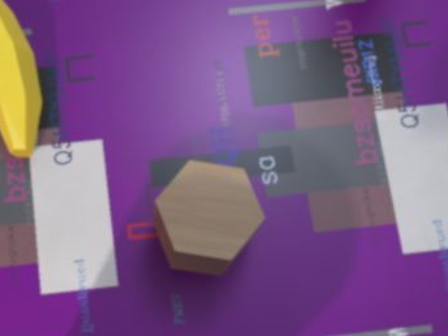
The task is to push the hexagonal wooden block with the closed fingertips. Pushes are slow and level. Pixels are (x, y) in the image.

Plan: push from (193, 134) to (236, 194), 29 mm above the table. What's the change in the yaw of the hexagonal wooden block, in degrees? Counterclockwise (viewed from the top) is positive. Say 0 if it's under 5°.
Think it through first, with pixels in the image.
In the image, it goes mostly down.
The center of mass is at (205, 220). Projected to the push's height, it's at (208, 213).
The push's line passes right of the center of mass.
Pushing down, right of the center of mass, turns it clockwise.
Answer: -24
